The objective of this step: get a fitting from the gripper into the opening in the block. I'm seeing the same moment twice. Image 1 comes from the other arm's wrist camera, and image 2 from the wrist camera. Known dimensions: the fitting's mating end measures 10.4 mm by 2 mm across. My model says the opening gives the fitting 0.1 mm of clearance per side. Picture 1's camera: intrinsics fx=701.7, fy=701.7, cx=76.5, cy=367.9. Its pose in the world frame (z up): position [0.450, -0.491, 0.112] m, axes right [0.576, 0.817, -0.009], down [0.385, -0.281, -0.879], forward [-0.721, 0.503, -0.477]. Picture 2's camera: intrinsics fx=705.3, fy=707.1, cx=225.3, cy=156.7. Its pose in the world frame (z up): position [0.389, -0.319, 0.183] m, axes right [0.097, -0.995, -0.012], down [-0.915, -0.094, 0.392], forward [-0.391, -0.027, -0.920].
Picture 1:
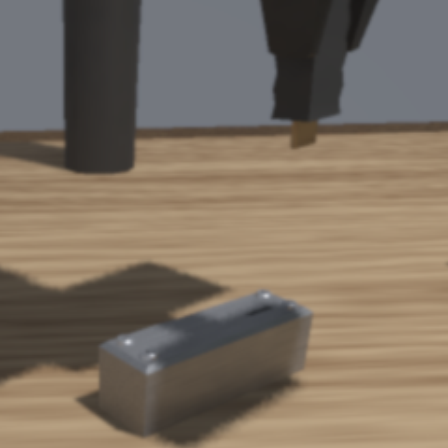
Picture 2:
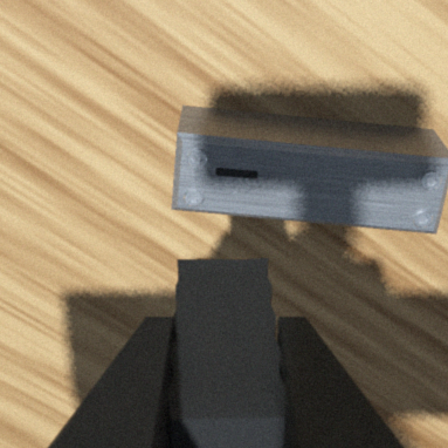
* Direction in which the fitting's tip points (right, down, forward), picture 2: [-0.02, -0.43, 0.90]
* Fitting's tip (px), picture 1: (303, 146)
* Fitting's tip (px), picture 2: (222, 262)
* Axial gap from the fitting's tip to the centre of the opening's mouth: 50.9 mm
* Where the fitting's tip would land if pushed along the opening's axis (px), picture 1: (279, 313)
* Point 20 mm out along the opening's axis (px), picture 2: (237, 210)
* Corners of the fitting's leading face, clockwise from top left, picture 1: (289, 148), (310, 142), (316, 143), (295, 149)
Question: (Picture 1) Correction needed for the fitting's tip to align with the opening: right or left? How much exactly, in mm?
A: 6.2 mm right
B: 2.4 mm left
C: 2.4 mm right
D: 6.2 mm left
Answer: D
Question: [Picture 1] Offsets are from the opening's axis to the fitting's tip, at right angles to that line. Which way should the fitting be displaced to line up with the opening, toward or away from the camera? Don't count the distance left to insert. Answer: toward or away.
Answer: away
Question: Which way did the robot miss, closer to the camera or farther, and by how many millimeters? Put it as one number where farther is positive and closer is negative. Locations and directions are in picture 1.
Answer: -0.6 mm
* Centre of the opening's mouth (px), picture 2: (236, 173)
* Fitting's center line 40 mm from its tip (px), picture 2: (227, 437)
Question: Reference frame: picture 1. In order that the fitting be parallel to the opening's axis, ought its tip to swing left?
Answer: Yes
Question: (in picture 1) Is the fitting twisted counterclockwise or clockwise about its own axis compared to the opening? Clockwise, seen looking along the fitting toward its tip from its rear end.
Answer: Counterclockwise
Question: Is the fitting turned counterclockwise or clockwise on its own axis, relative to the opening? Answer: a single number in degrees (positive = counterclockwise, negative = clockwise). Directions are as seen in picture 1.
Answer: 6
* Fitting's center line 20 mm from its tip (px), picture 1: (309, 68)
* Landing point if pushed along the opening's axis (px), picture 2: (225, 152)
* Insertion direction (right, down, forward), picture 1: [0.01, 0.88, 0.48]
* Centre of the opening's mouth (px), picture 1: (259, 310)
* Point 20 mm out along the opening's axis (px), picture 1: (266, 250)
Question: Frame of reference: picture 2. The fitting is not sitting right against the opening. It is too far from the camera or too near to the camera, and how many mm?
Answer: Too near to the camera, by 5.5 mm.
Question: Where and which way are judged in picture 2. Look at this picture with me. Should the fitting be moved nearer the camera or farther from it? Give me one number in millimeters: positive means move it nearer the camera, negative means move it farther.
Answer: -5.5 mm
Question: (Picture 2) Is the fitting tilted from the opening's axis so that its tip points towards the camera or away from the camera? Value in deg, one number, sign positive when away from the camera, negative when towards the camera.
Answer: -2
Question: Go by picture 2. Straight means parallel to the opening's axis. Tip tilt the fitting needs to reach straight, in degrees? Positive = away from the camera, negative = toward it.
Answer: +2°
